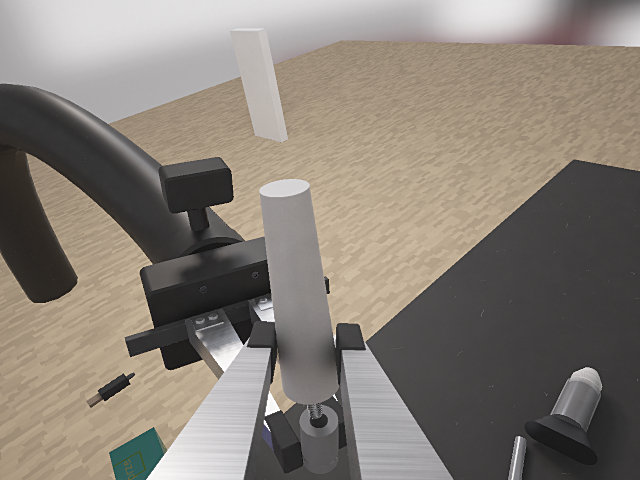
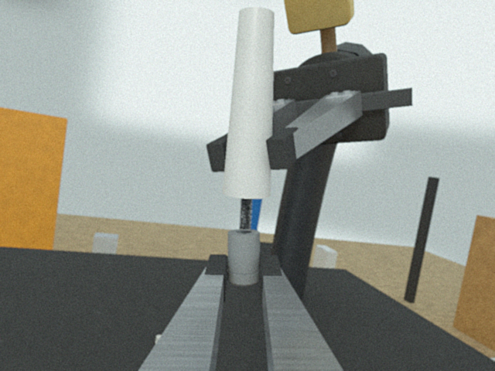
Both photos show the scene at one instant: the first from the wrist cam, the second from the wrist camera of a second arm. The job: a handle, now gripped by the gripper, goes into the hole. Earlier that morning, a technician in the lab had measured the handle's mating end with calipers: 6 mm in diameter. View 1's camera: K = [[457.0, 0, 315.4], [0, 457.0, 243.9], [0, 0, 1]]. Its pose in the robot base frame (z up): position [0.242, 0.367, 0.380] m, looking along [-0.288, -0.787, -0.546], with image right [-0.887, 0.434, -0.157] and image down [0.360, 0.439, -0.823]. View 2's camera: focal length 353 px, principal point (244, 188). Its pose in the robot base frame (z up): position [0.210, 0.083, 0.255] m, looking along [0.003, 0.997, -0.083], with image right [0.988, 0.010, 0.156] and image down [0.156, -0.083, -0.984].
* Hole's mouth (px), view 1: (318, 420)
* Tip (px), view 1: (315, 413)
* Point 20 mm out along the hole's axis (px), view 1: (317, 385)
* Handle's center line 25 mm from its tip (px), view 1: (309, 366)
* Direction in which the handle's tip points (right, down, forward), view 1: [0.10, 0.89, 0.45]
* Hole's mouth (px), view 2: (243, 232)
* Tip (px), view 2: (244, 229)
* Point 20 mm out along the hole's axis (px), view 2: (244, 191)
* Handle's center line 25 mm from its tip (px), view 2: (247, 177)
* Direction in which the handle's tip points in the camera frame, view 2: [-0.05, 0.99, 0.16]
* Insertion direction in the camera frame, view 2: [-0.01, 1.00, 0.08]
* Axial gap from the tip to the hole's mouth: 1.9 mm
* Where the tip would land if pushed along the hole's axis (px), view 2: (244, 233)
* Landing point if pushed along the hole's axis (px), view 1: (315, 416)
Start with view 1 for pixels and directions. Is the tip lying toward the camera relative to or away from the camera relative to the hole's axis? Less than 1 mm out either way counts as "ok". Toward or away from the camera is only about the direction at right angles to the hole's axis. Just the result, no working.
Away
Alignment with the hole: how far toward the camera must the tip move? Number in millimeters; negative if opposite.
+1.8
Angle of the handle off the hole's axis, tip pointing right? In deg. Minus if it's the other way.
+4
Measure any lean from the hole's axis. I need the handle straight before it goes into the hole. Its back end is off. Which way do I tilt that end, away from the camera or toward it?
Toward the camera.
